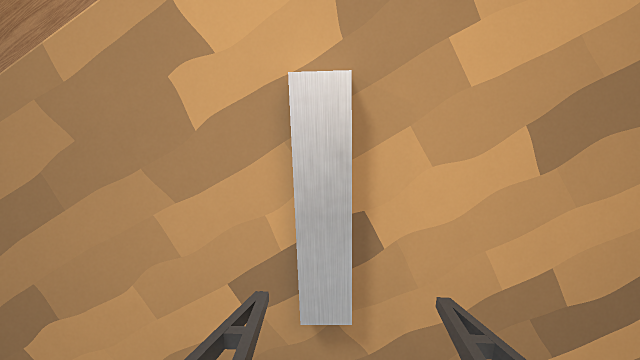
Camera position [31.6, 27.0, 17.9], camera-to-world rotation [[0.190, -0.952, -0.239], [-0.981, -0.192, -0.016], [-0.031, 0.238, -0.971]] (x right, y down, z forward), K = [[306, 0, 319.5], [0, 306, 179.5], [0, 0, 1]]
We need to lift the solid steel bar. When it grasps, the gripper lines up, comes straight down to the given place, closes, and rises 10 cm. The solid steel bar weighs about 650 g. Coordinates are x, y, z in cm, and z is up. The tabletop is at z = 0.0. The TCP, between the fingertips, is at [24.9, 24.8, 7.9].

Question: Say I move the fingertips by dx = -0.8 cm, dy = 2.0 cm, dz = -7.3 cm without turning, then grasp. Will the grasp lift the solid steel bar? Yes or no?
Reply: Yes

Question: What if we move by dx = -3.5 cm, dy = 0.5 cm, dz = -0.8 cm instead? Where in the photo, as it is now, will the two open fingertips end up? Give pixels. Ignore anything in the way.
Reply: [248, 352] and [393, 358]

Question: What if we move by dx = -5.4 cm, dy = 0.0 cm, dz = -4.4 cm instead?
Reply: [269, 331] and [381, 335]

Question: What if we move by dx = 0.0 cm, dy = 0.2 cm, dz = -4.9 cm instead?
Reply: [283, 239] and [401, 242]

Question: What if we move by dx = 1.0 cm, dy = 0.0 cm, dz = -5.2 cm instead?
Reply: [290, 220] and [408, 223]

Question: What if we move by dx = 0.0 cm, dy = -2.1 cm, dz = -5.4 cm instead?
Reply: [325, 243] and [439, 246]
